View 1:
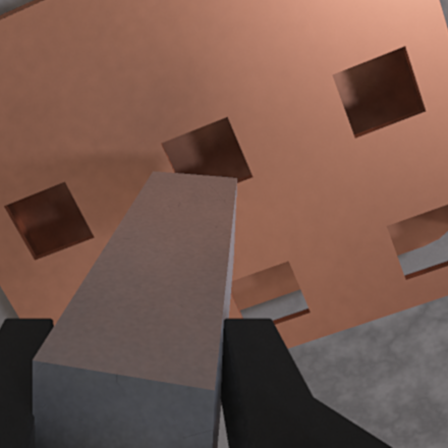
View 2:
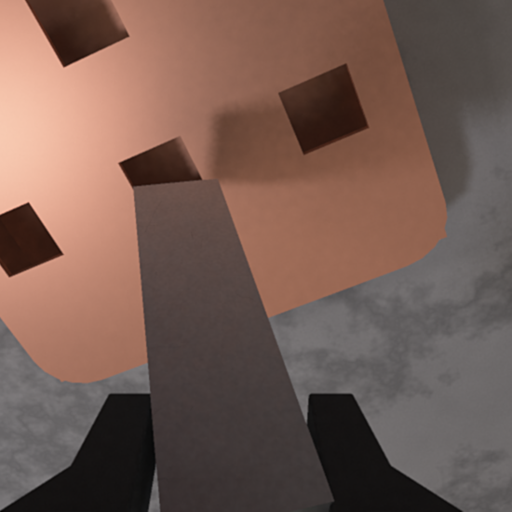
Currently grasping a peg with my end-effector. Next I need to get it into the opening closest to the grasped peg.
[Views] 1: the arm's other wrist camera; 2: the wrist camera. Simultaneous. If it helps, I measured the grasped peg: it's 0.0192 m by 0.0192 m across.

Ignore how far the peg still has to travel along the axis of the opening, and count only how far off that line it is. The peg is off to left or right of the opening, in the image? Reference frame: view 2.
Right
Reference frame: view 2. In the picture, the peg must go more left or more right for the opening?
More left
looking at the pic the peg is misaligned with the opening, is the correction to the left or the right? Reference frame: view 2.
to the left
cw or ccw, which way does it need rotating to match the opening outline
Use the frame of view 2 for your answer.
ccw
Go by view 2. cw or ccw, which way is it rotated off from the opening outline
cw
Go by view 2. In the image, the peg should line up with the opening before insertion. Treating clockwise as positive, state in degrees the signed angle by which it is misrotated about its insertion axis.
+24°
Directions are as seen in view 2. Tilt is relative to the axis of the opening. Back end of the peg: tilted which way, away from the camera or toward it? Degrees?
Away from the camera, 7°
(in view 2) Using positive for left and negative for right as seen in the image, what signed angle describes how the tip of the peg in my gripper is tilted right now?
13°
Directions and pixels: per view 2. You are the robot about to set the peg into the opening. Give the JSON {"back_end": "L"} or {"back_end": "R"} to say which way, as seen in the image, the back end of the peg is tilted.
{"back_end": "R"}
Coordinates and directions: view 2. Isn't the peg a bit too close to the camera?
Yes
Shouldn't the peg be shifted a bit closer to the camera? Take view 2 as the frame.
No
